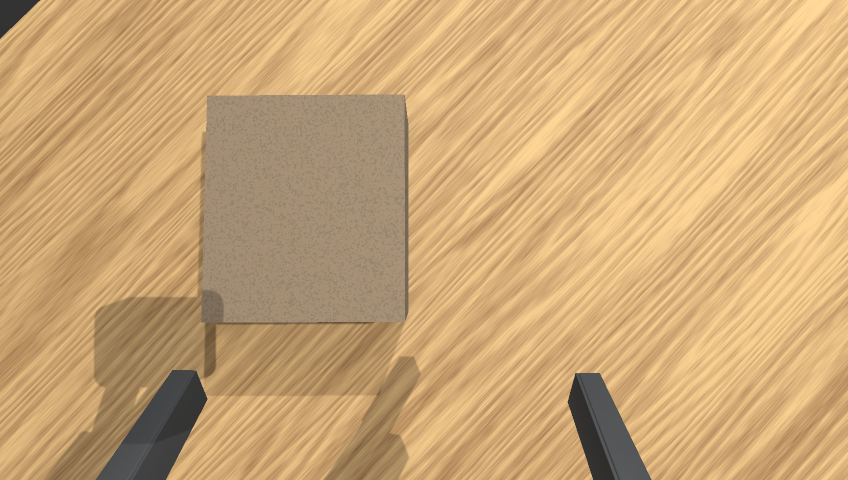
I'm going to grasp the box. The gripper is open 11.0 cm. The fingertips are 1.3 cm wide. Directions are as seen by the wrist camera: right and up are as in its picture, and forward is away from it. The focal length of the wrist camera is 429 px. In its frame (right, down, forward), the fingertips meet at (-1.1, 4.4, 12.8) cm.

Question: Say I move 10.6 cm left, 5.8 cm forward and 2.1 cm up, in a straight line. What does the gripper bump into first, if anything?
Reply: Nothing

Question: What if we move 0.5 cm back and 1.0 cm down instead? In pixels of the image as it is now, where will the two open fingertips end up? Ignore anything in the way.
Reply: (193, 427) and (577, 430)

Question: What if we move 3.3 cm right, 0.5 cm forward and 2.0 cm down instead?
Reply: (315, 443) and (671, 446)

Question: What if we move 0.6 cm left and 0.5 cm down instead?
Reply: (181, 403) and (550, 405)
